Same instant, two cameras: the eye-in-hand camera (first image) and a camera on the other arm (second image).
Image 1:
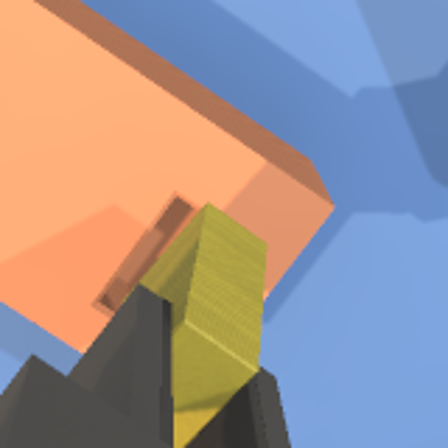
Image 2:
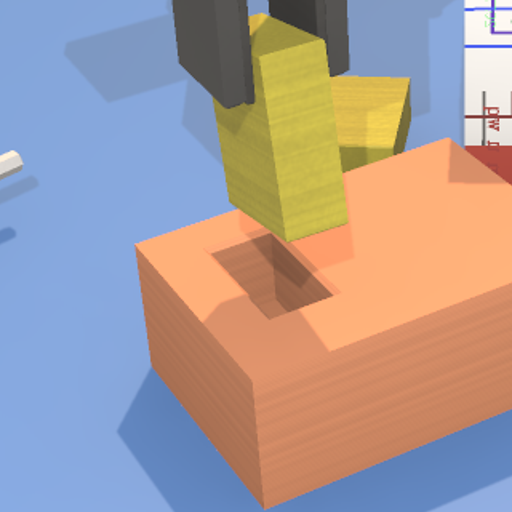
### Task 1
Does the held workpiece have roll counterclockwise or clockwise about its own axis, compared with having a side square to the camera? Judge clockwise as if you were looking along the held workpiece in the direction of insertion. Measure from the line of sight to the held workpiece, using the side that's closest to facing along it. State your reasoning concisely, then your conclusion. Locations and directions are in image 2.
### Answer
Across its leading end, its midline runs from (257, 223) to (317, 204)
Square to the camera, that would run from (254, 218) to (321, 208)
So it's rolled about 23° counterclockwise
Final answer: Counterclockwise

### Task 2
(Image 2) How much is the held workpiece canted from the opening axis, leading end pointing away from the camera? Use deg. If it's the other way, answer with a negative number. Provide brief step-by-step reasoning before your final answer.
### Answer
Leading end at (287, 213)
20 mm back along its center line: (268, 80)
If it were straight, that would be at (278, 90)
The difference has a component of 13.0 px away from the camera
At about 3.5 px/mm, that's 13.0 / 3.5 = 3.7 mm
Its rear end leans asin(3.7 / 20) = 11° that way, so its leading end points toward the camera
Final answer: -11

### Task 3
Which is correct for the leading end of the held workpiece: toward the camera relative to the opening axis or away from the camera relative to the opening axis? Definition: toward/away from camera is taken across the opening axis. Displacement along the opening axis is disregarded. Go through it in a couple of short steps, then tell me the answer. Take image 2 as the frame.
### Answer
Image 2: leading end at (287, 213), opening at (270, 270)
Image 1: leading end at (193, 271), opening at (166, 270)
Let g be the gap along the axis, d the offset away from image 2's camera, and s the offset to the right in image 2
s ≈ 3.1 mm
In image 2 it looks 7.8 mm out along the axis: 0.82 g + 0.57 d = 7.8
In image 1 it looks 3.6 mm across the axis (right is positive): -0.87 d - 0.5 s = 3.6
Solving: g = 13.6 mm, d = -5.9 mm
Final answer: Toward

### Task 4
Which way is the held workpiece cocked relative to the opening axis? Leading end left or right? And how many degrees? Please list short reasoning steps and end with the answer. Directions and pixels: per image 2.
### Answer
Leading end at (287, 213)
20 mm back along its center line: (268, 80)
If it were straight, that would be at (278, 90)
The difference has a component of 9.7 px left
At about 7.3 px/mm, that's 9.7 / 7.3 = 1.3 mm
Its rear end leans asin(1.3 / 20) = 4° that way, so its leading end points right
Final answer: Right, 4°

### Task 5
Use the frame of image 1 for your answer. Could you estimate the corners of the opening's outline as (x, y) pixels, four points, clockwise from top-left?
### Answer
(176, 197), (235, 236), (156, 342), (98, 304)

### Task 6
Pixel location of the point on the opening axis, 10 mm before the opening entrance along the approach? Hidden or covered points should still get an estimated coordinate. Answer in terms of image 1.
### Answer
(166, 299)

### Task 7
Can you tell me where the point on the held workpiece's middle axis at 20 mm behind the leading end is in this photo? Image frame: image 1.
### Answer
(175, 364)

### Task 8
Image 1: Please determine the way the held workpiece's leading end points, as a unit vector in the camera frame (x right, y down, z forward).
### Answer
[0.13, -0.32, 0.94]

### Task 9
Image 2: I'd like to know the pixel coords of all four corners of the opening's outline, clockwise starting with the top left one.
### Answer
(210, 249), (270, 228), (334, 292), (271, 315)

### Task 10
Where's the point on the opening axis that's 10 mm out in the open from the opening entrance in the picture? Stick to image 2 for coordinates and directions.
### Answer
(266, 214)

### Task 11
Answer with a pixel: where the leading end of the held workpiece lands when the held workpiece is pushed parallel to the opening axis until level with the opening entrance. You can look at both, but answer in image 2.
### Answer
(293, 291)

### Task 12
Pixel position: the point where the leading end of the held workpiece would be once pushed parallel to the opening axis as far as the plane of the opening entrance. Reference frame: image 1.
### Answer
(191, 234)

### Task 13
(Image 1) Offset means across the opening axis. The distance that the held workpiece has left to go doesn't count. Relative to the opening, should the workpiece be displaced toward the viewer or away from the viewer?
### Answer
Away from the viewer
